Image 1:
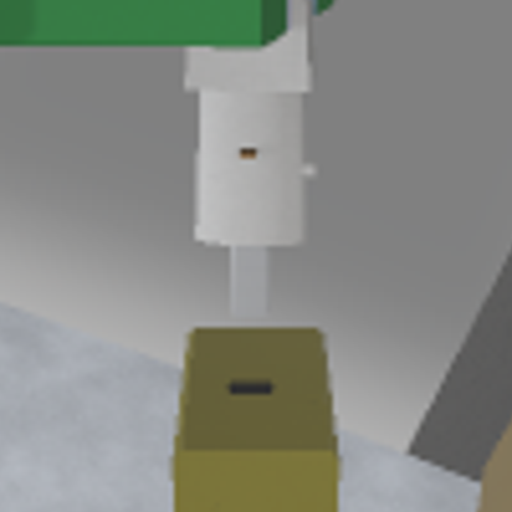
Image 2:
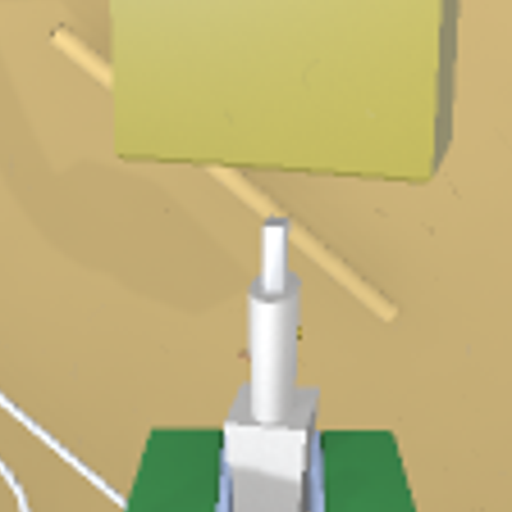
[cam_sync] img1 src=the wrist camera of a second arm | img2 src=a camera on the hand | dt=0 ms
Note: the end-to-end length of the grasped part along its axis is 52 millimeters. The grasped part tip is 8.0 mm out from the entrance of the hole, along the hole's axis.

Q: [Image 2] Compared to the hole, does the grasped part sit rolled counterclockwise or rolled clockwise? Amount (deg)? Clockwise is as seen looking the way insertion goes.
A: Unclear from this view: somewhere between 19° clockwise and 13° counterclockwise. I'd look again from closer, or from another side.
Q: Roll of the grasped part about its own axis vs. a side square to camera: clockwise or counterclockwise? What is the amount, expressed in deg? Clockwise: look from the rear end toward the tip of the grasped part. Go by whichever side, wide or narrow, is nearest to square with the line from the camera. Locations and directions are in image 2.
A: Hard to tell from this view: probably between 10° clockwise and 51° counterclockwise. I'd look again from closer, or from another side.
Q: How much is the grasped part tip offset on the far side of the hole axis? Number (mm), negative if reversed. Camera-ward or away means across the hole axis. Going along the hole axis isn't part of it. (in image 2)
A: -0.1
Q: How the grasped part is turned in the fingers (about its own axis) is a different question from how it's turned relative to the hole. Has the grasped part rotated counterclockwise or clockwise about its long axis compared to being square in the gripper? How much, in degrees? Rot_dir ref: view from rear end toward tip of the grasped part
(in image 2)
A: Unclear from this view: somewhere between 5° counterclockwise and 37° counterclockwise. I'd look again from closer, or from another side.
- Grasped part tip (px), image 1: (250, 312)
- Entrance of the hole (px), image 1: (250, 387)
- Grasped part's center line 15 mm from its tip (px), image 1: (251, 167)
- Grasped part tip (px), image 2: (276, 221)
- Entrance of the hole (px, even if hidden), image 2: (274, 154)
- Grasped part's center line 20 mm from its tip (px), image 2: (273, 379)
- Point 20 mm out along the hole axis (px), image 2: (272, 318)
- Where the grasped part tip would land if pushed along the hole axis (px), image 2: (276, 154)
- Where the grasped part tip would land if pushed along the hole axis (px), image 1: (250, 386)
